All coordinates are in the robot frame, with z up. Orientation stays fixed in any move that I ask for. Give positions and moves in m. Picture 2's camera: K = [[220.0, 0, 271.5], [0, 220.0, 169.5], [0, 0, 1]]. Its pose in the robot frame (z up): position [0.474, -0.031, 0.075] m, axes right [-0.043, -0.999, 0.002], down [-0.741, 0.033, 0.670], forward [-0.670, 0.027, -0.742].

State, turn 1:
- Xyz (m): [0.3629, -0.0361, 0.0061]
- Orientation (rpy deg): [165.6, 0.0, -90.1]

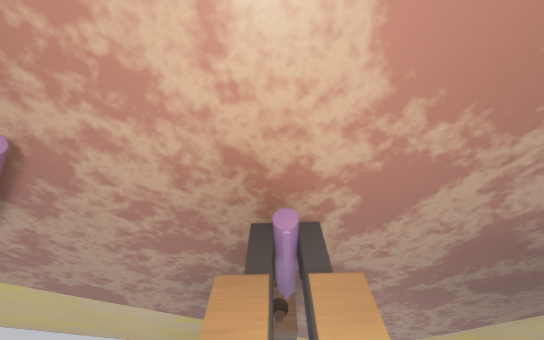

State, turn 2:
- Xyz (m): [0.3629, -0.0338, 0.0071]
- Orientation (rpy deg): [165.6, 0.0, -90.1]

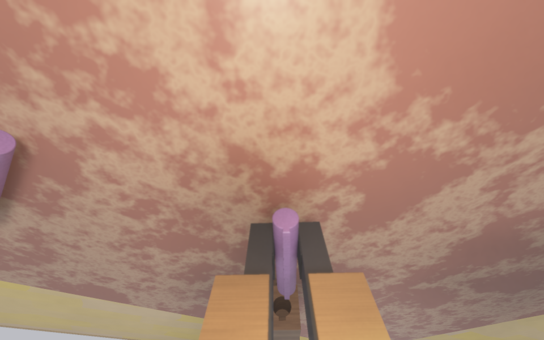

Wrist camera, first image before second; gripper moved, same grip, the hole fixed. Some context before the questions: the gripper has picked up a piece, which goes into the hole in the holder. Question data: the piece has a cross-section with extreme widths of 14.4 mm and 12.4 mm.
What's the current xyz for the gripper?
[0.3629, -0.0338, 0.0071]
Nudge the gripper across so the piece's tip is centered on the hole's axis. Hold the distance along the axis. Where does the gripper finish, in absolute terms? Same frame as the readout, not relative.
[0.3629, -0.0303, 0.0102]
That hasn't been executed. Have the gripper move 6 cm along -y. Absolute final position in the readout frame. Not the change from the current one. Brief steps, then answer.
Now at [0.3629, -0.0338, 0.0071]
Move by [0.0000, -0.0600, 0.0000]
x: 0.3629 + 0.0000 = 0.3629
y: -0.0338 - 0.0600 = -0.0938
z: 0.0071 + 0.0000 = 0.0071
Final answer: [0.3629, -0.0938, 0.0071]
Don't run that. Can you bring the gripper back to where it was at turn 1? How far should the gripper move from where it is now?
[0.0000, -0.0023, -0.0010]
